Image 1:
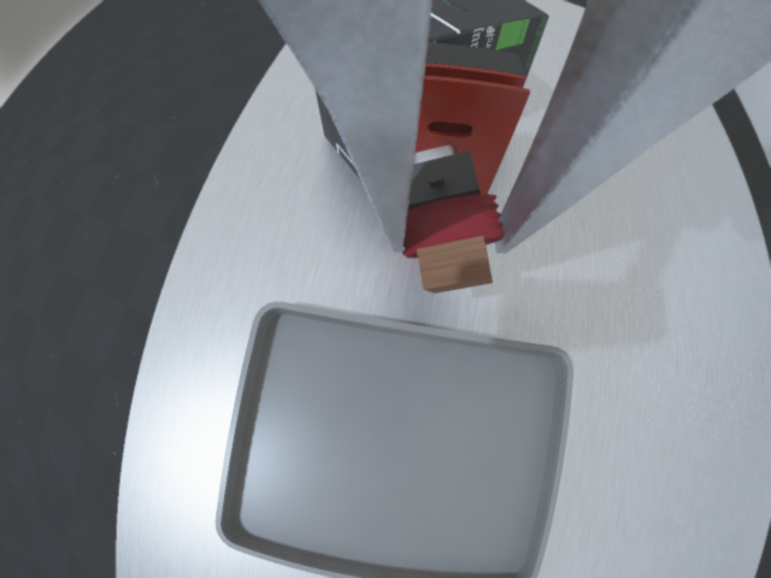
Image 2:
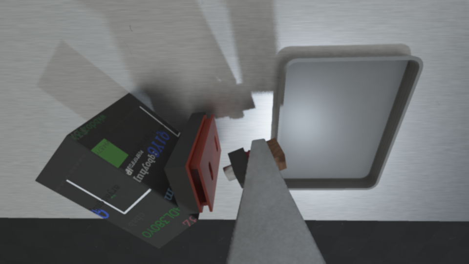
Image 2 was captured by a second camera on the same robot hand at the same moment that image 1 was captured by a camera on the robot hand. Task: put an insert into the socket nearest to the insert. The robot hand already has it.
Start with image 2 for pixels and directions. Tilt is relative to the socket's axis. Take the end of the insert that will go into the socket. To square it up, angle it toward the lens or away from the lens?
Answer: Away from the lens

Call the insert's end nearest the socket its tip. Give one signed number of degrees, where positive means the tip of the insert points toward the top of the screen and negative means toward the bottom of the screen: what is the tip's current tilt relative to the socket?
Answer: -15

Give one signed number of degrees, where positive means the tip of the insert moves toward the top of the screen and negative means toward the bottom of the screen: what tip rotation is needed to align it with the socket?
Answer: 15

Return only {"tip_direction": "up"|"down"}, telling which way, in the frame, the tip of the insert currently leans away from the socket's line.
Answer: {"tip_direction": "down"}

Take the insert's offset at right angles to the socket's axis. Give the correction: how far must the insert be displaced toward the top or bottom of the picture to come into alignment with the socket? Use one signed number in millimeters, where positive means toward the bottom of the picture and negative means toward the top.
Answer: -3 mm

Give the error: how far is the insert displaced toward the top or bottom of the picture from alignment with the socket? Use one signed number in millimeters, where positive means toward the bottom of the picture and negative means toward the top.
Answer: +3 mm

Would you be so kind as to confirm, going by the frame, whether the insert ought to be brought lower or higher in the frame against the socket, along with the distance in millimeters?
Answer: Higher, 3 mm

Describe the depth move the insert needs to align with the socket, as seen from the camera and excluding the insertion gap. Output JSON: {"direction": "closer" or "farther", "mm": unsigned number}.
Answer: {"direction": "closer", "mm": 4}

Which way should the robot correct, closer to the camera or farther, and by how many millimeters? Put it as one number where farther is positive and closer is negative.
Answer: -4 mm
